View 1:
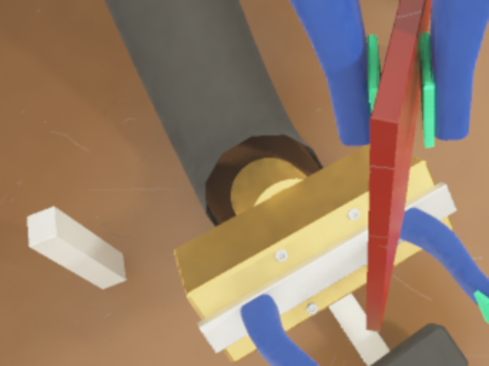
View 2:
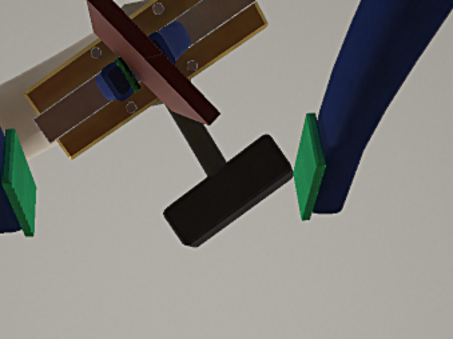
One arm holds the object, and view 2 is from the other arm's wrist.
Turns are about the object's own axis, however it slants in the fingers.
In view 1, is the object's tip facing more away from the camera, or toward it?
away
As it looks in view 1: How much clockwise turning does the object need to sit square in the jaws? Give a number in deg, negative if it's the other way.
-13.2
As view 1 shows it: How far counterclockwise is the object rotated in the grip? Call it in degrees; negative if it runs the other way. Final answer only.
-13.2
